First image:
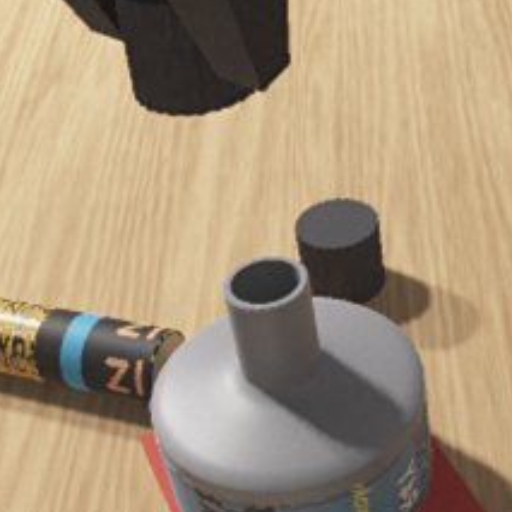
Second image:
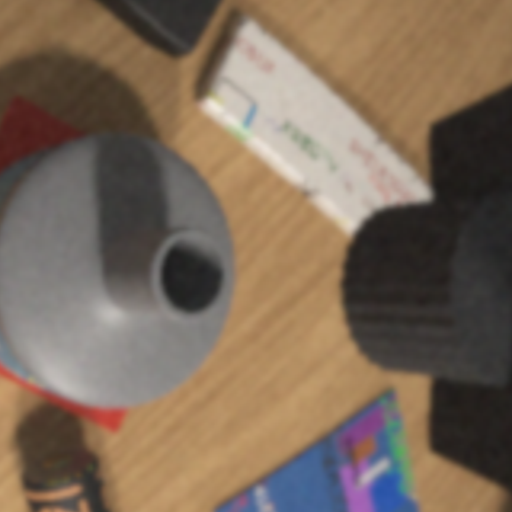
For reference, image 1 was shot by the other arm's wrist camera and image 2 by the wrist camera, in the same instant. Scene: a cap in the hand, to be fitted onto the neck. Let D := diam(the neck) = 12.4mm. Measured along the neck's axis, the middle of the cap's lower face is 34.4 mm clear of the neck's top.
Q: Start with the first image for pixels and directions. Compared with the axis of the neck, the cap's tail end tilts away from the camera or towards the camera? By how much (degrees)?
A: 2° towards

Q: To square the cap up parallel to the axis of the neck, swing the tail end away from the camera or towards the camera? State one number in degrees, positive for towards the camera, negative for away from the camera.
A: -2

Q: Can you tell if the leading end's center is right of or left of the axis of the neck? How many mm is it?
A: 3 mm left

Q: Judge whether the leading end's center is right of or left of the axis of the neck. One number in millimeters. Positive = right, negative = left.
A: -3

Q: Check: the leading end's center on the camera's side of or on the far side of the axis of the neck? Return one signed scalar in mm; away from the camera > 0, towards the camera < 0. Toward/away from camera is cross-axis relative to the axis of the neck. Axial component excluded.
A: -2

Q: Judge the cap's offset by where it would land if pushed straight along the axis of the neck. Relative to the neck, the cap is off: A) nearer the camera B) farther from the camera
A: A

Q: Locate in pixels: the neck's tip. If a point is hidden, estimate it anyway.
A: [265, 281]

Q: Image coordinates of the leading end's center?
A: [199, 81]

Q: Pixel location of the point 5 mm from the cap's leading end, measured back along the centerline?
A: [193, 46]

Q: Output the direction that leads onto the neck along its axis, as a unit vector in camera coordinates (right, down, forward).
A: [0.10, 0.73, 0.68]

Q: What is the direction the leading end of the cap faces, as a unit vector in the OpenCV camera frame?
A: [0.06, 0.72, 0.70]

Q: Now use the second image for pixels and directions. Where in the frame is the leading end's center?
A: [397, 288]

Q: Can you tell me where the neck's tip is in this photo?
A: [192, 274]

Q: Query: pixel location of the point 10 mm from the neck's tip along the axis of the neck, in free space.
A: [234, 277]

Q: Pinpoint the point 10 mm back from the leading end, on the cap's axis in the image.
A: [469, 288]

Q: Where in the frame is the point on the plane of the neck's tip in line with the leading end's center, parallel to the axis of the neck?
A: [218, 277]

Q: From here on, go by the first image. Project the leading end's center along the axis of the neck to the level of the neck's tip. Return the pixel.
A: [243, 296]
